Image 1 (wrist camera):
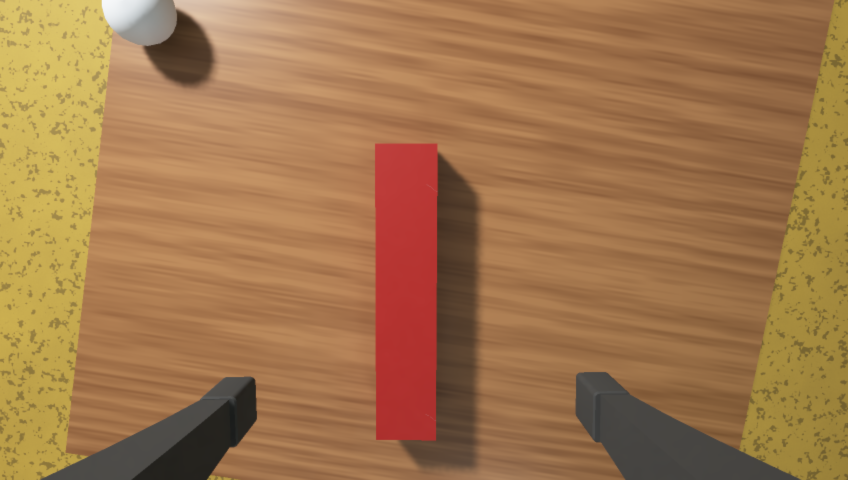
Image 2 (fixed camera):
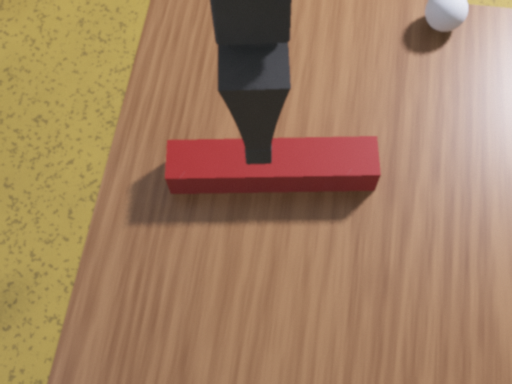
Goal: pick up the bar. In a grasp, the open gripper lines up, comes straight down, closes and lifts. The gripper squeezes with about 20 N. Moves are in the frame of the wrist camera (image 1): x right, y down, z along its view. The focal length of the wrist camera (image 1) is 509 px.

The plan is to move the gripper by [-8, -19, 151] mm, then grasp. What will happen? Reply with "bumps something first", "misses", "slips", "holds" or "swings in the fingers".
holds

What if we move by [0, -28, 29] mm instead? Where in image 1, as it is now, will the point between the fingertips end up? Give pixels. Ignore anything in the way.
[417, 297]

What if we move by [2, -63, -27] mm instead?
[422, 190]

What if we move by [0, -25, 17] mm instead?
[416, 312]

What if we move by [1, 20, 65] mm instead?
[420, 396]

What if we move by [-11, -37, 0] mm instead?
[381, 280]

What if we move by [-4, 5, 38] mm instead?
[407, 378]

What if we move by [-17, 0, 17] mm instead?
[367, 382]

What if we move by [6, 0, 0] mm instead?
[435, 397]
